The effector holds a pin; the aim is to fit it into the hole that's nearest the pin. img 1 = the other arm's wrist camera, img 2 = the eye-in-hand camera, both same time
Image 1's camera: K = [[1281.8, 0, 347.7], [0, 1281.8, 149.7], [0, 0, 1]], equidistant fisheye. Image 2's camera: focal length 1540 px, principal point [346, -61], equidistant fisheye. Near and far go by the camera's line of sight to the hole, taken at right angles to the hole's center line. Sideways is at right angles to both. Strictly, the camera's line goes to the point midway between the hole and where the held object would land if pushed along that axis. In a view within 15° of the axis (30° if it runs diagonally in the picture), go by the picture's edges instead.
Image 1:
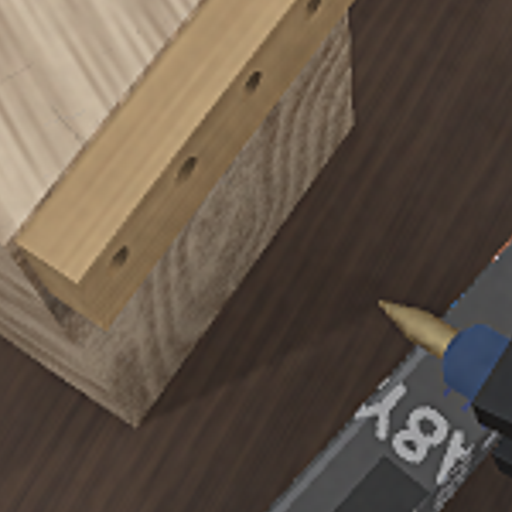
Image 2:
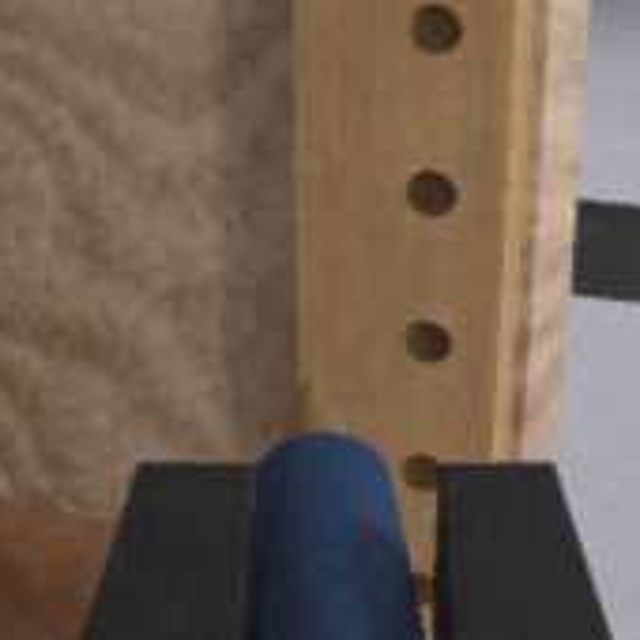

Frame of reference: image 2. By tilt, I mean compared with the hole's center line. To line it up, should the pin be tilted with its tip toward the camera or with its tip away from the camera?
Tilt it 14° with its tip toward the camera.
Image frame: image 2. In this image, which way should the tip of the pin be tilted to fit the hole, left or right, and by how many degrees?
Right, 16 degrees
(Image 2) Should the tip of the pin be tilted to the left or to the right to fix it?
The tip should be tilted to the right.
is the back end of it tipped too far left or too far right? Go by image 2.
right
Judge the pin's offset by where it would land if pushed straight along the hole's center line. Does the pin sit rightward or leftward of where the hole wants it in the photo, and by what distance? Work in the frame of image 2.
Leftward, 2.7 mm
